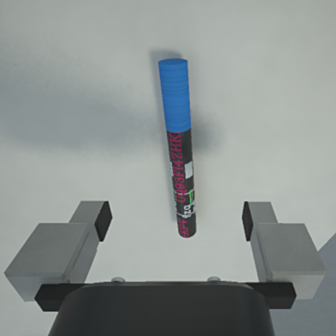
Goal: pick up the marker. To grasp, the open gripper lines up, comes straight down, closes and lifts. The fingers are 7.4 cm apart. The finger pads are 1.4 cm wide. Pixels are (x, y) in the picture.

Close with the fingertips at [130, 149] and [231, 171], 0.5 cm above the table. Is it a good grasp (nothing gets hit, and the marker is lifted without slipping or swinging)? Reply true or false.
true
